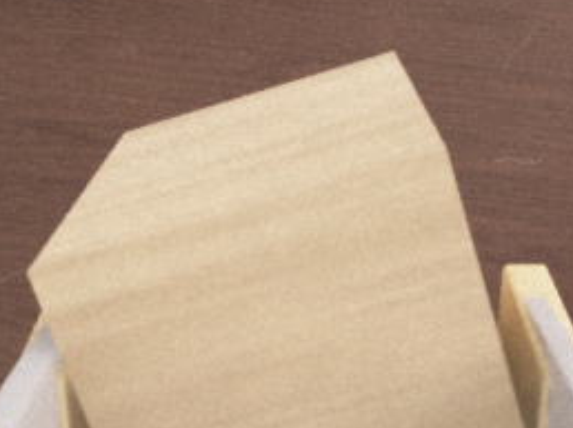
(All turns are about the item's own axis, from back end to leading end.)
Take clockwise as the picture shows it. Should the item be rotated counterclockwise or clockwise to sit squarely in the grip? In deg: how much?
Clockwise, 17.1 deg

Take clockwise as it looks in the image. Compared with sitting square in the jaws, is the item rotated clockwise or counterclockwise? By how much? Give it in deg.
Counterclockwise, 17.1 deg
